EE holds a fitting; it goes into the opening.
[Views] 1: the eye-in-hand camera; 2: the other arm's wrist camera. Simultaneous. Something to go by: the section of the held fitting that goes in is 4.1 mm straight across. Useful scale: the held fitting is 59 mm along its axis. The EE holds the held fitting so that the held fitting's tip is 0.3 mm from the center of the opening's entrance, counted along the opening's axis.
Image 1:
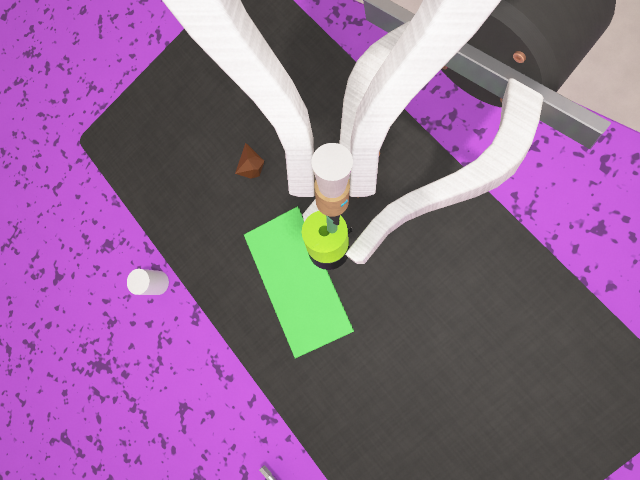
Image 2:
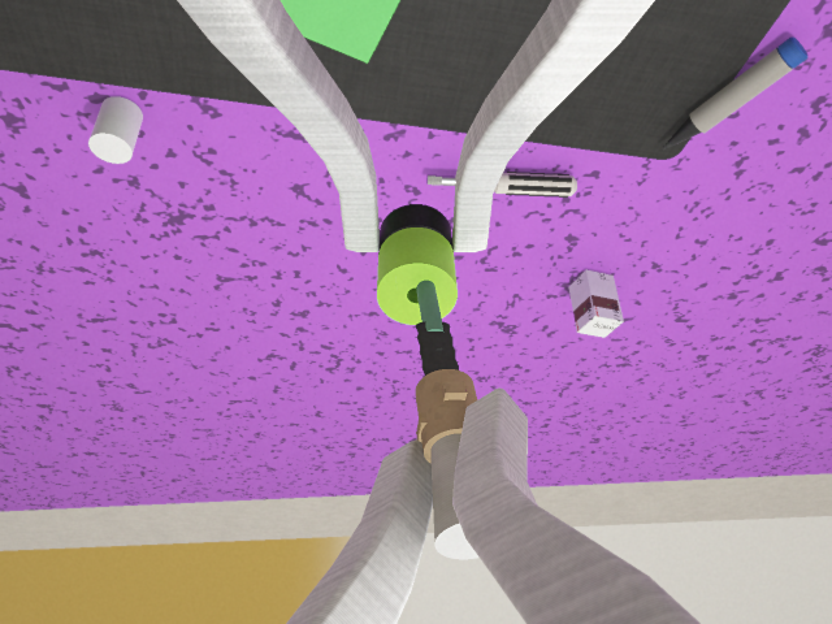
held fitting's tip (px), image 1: (332, 228)
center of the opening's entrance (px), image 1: (324, 230)
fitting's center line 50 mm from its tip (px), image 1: (332, 175)
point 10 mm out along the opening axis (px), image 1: (322, 221)
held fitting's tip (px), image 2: (425, 287)
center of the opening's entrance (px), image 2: (417, 295)
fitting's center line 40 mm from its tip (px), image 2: (453, 436)
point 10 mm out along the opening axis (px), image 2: (418, 326)
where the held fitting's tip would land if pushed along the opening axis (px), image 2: (425, 286)
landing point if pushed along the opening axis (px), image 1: (332, 228)

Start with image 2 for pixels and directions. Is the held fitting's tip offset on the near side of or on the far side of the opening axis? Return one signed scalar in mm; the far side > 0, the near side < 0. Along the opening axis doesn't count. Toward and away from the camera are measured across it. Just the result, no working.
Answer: -3

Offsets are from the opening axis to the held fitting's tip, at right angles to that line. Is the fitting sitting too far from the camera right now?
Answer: No

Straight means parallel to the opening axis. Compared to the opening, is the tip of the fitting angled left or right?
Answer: Left.

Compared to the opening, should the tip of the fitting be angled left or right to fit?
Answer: Right.

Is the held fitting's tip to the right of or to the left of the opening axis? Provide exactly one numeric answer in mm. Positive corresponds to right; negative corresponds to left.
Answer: 2

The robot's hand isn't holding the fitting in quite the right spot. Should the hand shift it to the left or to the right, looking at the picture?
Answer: It should shift it to the left.

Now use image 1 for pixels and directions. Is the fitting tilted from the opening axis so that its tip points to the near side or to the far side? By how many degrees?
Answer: far side, 4 degrees

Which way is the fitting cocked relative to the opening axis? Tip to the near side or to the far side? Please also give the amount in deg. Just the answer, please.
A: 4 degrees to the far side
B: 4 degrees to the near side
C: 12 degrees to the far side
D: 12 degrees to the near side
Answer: A
